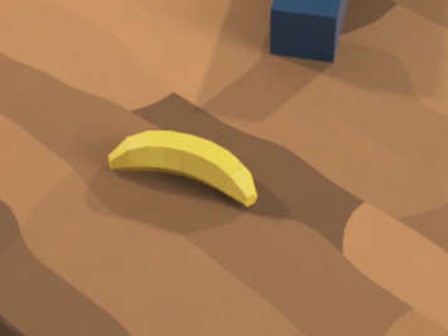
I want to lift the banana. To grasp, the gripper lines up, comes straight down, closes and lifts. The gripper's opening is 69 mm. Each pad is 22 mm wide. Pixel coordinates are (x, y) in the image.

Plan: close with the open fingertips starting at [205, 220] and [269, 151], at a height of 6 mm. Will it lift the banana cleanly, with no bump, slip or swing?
Yes
